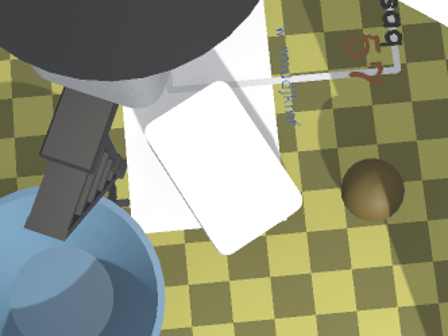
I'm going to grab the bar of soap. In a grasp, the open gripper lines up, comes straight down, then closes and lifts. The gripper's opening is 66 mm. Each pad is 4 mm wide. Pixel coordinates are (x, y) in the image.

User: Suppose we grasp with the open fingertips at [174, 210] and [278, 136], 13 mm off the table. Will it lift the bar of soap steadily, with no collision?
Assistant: Yes.
